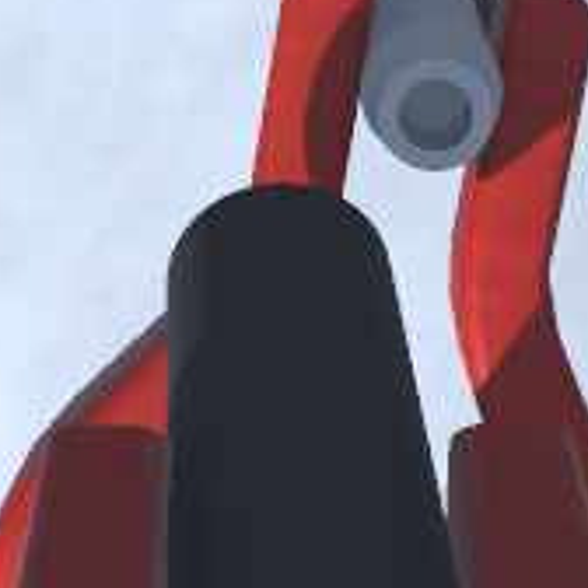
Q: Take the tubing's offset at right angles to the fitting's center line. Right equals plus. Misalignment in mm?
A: -9.1 mm

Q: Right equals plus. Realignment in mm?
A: 9.1 mm

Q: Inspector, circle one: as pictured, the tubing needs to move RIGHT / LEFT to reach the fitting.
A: Right

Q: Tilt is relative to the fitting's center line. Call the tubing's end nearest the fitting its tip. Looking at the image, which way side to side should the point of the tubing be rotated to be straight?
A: Right

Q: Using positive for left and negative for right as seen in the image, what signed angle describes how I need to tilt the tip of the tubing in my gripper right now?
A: -4°

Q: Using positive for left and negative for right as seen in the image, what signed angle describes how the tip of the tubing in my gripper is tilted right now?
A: 4°

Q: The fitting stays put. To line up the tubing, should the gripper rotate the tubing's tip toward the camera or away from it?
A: Rotate the tip 11° away from the camera.

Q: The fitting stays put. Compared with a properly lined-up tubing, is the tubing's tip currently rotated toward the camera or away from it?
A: The tip is rotated 11° toward the camera.

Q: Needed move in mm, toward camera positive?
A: 9.1 mm
